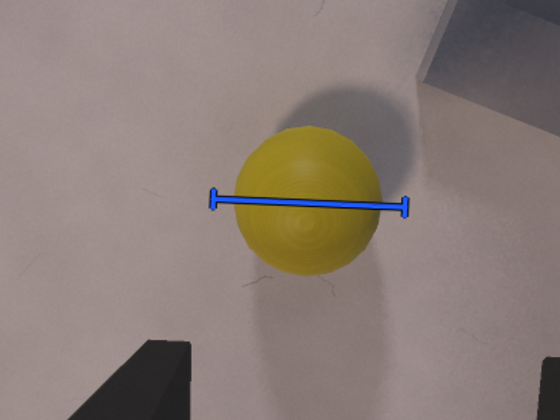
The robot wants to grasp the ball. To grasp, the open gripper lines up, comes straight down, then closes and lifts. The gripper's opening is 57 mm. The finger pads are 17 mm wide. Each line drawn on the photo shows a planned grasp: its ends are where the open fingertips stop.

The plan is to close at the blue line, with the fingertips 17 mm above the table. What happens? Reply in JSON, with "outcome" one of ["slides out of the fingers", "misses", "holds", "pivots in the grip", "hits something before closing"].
{"outcome": "holds"}
